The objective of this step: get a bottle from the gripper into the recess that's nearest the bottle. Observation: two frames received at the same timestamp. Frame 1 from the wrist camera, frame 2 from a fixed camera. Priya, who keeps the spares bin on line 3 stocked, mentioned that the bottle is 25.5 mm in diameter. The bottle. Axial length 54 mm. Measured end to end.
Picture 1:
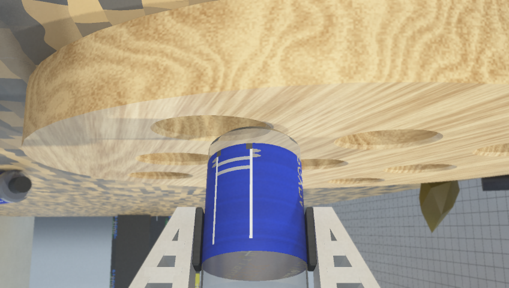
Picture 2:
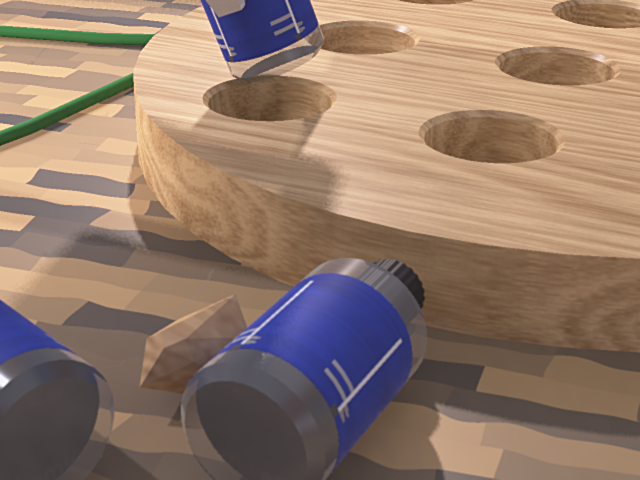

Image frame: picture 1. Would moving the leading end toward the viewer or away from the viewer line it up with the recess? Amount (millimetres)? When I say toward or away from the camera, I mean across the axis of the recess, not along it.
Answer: 0 mm

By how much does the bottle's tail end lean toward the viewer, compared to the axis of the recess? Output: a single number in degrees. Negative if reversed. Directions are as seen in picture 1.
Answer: +21

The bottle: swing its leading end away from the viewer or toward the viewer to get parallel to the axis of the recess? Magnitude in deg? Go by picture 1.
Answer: Toward, 21°
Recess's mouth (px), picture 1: (211, 129)
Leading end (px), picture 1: (254, 147)
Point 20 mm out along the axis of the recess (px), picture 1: (210, 201)
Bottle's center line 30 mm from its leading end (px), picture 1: (254, 252)
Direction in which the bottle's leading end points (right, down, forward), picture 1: [0.00, -0.86, 0.52]
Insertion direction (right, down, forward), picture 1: [-0.01, -0.98, 0.18]
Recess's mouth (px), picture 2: (270, 97)
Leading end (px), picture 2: (280, 63)
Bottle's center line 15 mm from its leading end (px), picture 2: (258, 8)
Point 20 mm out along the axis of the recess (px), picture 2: (269, 18)
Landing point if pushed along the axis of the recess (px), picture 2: (280, 81)
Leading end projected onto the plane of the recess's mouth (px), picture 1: (254, 130)

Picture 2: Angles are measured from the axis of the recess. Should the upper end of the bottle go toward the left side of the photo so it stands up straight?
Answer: No

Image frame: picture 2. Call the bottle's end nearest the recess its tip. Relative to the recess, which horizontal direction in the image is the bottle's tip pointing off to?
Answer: Right
